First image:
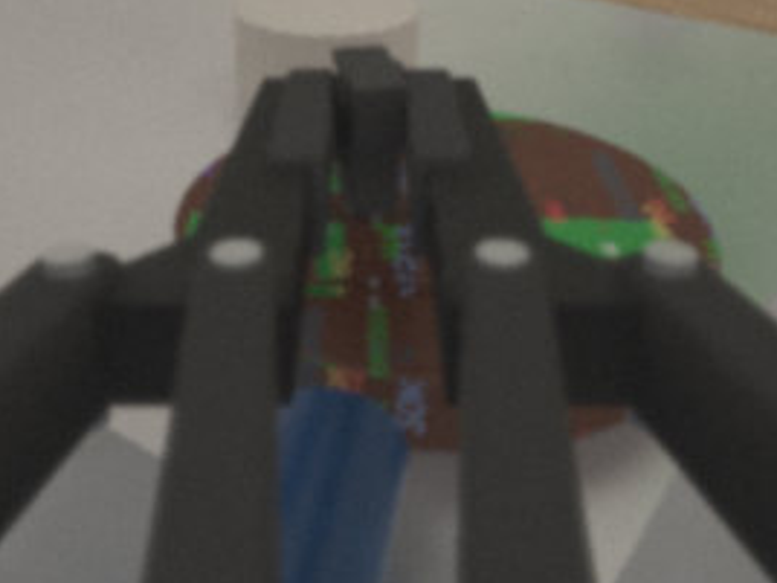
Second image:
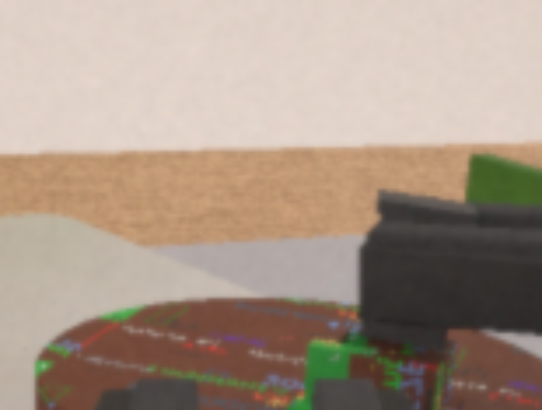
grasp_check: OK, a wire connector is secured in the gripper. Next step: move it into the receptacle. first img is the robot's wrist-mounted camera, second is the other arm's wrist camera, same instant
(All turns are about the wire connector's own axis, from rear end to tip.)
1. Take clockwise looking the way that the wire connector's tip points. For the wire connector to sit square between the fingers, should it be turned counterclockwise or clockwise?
Clockwise
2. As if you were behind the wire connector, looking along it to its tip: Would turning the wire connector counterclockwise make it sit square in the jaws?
No
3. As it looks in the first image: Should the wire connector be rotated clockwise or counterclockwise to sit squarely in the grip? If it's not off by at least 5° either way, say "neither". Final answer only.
Clockwise
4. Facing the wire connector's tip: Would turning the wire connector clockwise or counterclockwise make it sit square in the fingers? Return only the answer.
Counterclockwise
